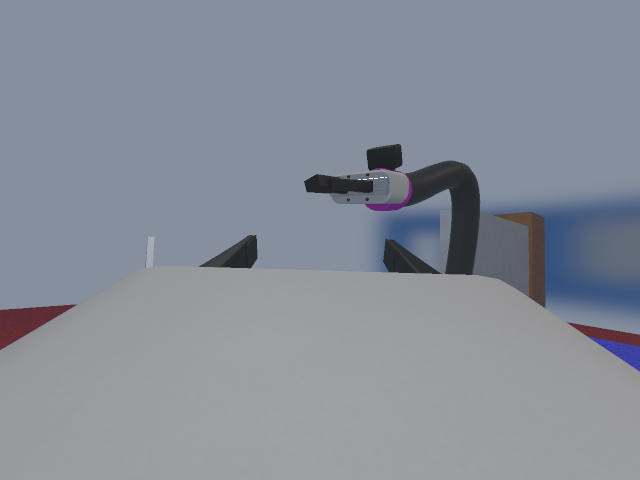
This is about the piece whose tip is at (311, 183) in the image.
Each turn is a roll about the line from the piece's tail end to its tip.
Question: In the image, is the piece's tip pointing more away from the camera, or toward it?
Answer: Toward

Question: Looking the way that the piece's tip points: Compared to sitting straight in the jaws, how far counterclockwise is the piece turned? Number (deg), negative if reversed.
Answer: -18.2

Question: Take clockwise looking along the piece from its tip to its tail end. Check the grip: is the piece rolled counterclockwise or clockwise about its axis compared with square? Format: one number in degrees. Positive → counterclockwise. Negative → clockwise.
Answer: 18.2

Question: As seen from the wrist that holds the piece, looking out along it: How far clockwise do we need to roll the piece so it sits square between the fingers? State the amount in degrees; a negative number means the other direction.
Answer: -18.2

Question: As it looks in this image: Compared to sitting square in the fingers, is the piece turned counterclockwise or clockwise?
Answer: Counterclockwise
